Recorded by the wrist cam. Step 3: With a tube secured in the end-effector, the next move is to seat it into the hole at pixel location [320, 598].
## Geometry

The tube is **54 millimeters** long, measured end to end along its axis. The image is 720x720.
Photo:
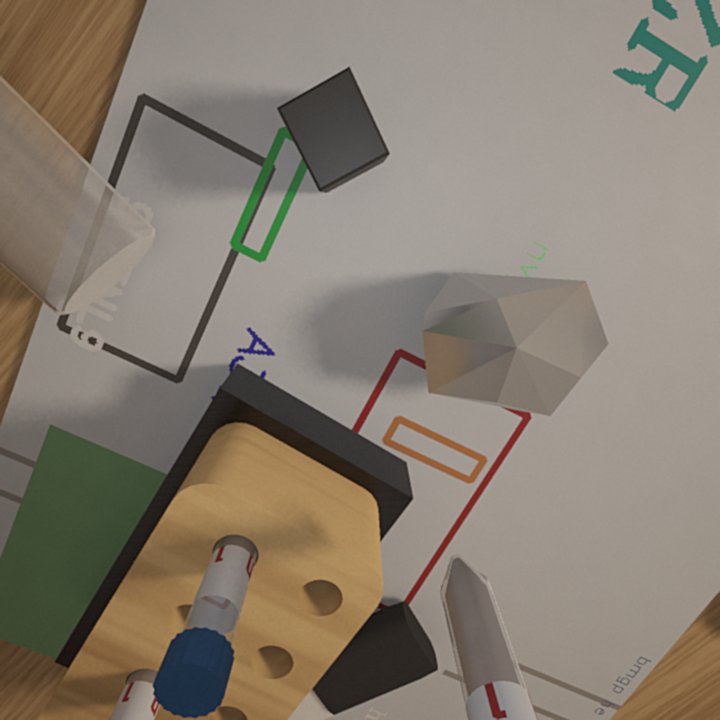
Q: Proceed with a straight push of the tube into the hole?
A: Not yet. Swing the tube's tail end 3.3° closer to the camera, pivoting on its leading end. Shift the tube 26.1 mm left and 16.2 mm farther from the camera. Then guide it straight in.
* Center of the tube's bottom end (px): [456, 558]
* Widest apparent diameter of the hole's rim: 44 px
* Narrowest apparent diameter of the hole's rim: 36 px
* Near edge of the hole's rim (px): [318, 579]
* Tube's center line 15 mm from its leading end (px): [476, 629]
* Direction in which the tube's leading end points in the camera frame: [-0.03, -0.34, 0.94]
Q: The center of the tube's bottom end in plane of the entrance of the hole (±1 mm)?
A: No
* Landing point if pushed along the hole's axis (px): [446, 521]
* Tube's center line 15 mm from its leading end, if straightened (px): [474, 624]
